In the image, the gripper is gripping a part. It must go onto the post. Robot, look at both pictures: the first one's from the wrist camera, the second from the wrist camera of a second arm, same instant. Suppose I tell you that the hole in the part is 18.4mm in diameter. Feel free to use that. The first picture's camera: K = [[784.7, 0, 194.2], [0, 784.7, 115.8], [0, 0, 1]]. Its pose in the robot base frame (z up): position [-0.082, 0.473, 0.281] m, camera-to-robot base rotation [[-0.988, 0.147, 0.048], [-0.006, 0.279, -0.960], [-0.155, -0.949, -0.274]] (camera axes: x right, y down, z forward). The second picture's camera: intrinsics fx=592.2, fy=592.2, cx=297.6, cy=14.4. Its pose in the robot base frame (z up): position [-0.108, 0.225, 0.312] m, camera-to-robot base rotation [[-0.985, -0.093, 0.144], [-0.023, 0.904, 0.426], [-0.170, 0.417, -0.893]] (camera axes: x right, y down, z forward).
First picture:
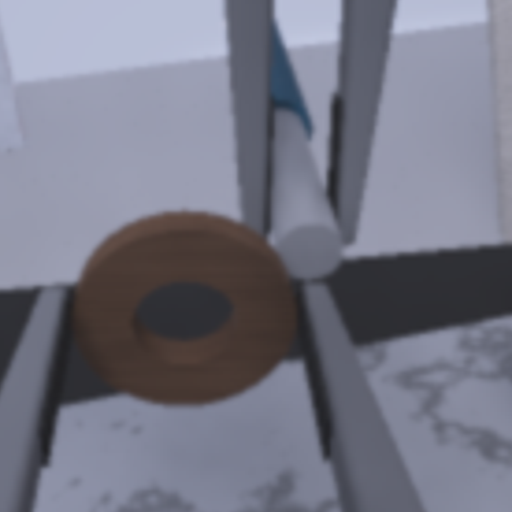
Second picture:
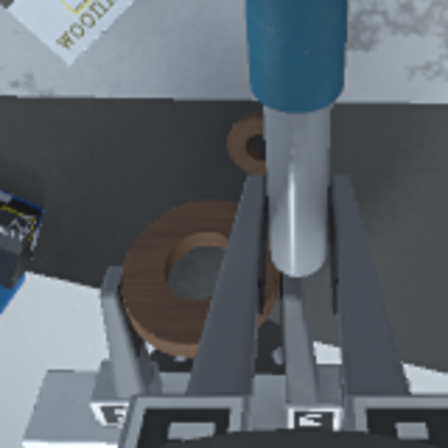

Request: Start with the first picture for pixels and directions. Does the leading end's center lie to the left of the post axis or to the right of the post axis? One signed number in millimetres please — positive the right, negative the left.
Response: -24
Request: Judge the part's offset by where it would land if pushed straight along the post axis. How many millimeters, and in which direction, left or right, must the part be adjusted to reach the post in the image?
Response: 24 mm, right
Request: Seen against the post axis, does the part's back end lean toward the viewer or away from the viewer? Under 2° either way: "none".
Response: none
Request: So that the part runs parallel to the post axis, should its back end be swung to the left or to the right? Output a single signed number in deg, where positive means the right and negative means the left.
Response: 0
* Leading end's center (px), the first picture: (184, 301)
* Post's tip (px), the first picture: (310, 252)
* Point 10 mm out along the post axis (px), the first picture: (318, 284)
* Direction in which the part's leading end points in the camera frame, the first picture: [-0.03, -0.43, 0.90]
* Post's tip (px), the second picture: (298, 251)
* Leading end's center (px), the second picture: (201, 263)
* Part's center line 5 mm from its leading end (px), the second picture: (203, 275)
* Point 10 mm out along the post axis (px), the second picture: (298, 275)
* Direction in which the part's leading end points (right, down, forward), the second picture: [-0.01, -0.82, -0.57]
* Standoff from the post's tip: 10 mm
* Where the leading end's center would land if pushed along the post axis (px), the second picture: (197, 238)
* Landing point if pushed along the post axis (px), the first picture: (184, 266)
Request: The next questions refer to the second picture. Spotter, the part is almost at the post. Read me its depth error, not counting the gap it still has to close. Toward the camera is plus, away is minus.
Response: -7 mm
